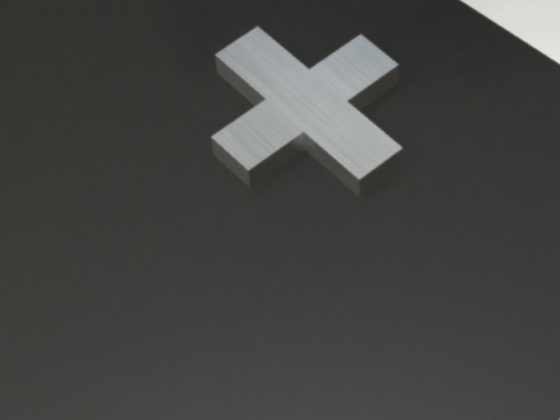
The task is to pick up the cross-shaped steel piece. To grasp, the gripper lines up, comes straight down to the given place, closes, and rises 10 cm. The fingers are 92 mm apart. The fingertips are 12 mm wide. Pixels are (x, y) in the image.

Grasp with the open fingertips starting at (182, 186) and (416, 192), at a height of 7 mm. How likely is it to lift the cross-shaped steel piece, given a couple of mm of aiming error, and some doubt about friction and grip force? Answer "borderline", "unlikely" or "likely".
unlikely
